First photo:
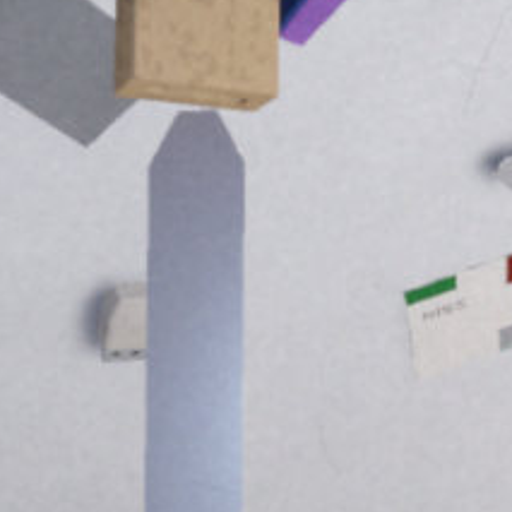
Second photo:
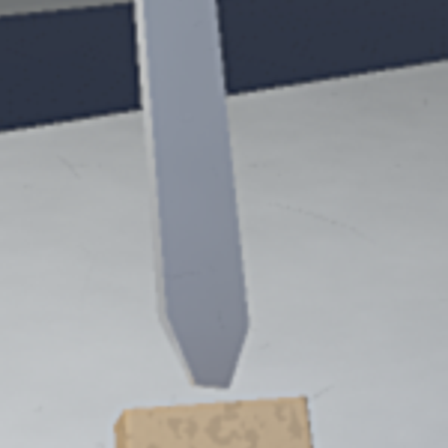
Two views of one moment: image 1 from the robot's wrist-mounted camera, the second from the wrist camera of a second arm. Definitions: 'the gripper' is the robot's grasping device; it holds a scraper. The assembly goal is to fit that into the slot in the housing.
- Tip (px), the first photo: [197, 110]
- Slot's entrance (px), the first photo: [196, 95]
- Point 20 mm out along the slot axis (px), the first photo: [194, 231]
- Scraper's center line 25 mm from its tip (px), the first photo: [196, 281]
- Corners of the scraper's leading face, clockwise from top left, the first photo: [178, 110], [216, 109], [217, 110], [179, 112]
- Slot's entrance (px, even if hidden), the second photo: [209, 411]
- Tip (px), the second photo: [210, 387]
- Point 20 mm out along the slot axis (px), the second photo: [195, 251]
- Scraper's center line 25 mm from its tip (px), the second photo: [193, 192]
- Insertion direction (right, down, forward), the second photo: [0.11, 0.85, -0.51]
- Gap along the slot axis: 2.5 mm
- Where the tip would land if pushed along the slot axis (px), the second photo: [212, 409]
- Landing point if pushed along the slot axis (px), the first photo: [198, 93]
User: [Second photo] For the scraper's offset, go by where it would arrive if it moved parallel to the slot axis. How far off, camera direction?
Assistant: 1.1 mm too close to the camera.
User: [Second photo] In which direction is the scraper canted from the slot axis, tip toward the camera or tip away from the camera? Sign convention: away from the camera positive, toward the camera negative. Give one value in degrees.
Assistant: 0
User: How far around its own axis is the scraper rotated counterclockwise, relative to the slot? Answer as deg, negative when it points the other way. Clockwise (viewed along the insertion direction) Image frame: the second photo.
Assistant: +32
